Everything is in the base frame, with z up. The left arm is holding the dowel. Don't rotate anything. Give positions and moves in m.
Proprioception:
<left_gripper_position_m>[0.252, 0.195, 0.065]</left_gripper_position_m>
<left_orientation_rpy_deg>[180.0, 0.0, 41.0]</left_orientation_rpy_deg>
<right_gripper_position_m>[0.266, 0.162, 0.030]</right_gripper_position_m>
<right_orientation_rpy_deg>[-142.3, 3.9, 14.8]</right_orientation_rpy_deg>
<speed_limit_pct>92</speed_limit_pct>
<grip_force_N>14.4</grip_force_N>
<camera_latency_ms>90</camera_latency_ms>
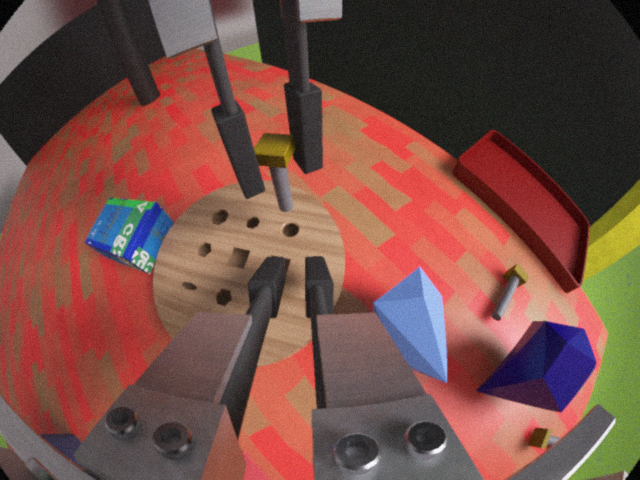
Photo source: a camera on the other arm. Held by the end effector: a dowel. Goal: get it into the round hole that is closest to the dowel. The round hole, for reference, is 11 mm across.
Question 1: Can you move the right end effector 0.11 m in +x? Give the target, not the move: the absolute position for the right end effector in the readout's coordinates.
[0.376, 0.162, 0.030]
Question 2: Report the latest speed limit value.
92%
